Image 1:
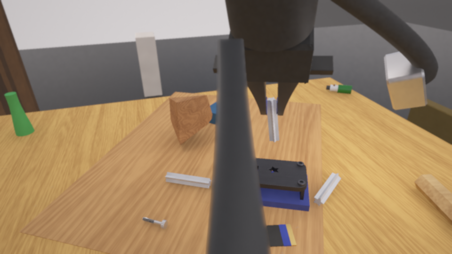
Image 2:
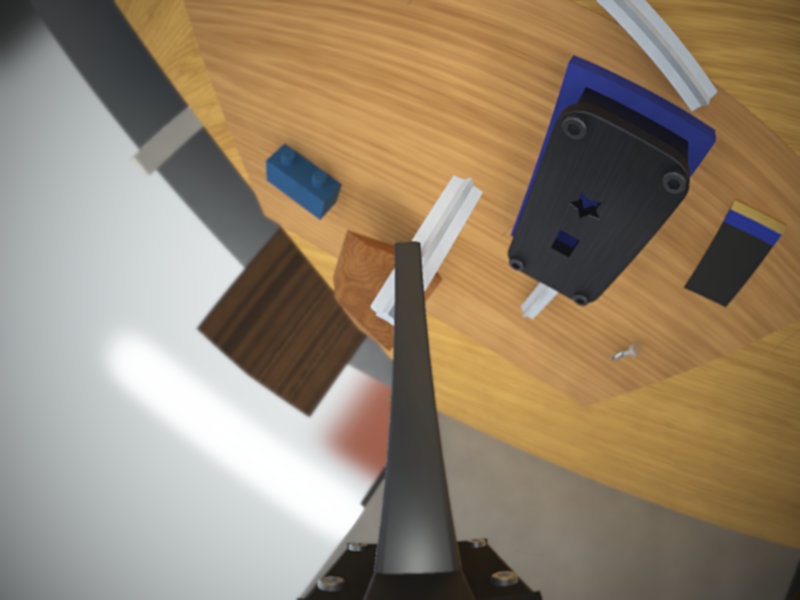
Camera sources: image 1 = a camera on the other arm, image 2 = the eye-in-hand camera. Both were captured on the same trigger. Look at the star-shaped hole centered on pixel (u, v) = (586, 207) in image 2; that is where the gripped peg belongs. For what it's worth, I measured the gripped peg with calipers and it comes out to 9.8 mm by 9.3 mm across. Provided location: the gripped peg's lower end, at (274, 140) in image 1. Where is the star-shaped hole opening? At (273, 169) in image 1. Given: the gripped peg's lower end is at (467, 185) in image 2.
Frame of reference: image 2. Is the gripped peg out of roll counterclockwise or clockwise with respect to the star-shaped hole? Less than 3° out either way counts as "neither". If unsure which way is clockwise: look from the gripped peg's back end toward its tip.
counterclockwise
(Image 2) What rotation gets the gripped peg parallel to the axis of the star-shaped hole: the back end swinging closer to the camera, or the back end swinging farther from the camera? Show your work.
If it were straight, the gripped peg would be seen about 50° from end-on
It's seen about 56° from end-on
Its back end leans 56 - 50 = 6° farther from the camera, so its tip points closer to the camera
Final answer: closer
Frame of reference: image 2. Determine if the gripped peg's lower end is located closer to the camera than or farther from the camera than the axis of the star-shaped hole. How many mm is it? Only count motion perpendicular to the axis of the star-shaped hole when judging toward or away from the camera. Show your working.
Image 2: tip at (467, 185), star-shaped hole at (586, 207)
Image 1: tip at (274, 140), star-shaped hole at (273, 169)
Let g be the gap along the axis, d the offset away from image 2's camera, and s the offset to the right in image 2
s ≈ -34.0 mm
In image 2 it looks 7.2 mm out along the axis: 0.69 g + 0.71 d + 0.15 s = 7.2
In image 1 it looks -1.6 mm across the axis (right is positive): -0.99 d - 0.11 s = -1.6
Solving: g = 12.3 mm, d = 5.4 mm
Final answer: farther, 5.4 mm
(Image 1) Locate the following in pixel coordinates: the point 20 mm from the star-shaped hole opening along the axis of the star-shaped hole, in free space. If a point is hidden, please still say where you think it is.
(275, 152)
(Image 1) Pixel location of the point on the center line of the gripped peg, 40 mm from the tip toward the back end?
(271, 104)
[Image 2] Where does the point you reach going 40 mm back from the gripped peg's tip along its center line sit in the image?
(398, 298)
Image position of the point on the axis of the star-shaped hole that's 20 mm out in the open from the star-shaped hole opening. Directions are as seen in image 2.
(567, 254)
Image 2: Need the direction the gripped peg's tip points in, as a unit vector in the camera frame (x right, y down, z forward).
[0.50, -0.83, 0.25]
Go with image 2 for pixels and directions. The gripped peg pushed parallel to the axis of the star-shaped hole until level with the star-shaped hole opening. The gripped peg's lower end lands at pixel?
(484, 162)
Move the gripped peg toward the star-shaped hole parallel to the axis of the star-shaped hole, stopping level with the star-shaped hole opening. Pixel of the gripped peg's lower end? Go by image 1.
(273, 150)
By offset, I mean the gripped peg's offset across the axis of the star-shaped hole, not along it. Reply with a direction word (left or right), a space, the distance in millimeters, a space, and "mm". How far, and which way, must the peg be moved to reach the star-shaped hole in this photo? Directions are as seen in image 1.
right 1.5 mm
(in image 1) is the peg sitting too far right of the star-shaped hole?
no
